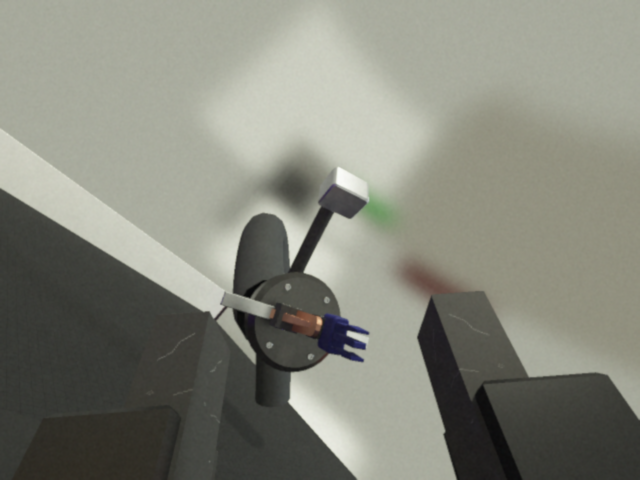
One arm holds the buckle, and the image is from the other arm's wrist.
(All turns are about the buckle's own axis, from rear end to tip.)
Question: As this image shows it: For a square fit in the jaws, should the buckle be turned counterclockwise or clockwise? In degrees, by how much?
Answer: 5.3° clockwise
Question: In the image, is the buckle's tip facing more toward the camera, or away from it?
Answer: toward
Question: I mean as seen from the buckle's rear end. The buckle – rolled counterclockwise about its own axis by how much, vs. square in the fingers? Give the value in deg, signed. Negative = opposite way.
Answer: -5.3
